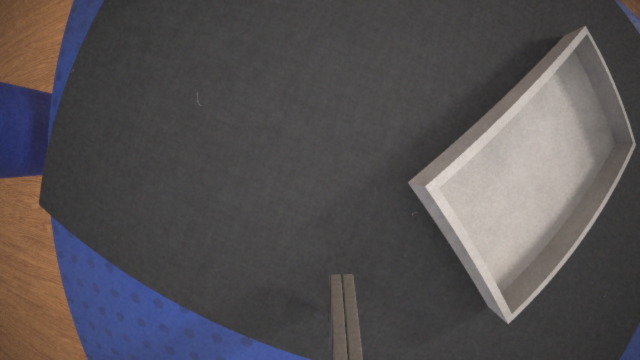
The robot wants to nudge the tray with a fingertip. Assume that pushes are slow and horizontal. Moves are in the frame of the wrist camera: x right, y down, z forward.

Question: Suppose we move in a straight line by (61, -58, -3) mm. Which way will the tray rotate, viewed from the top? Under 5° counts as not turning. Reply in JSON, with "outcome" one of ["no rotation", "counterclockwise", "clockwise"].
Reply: {"outcome": "clockwise"}

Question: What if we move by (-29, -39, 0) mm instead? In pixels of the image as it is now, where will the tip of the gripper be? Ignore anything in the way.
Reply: (267, 197)

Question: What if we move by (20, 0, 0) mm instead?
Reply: (385, 287)

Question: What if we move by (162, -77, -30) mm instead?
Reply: (629, 122)

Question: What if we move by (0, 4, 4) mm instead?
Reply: (338, 294)
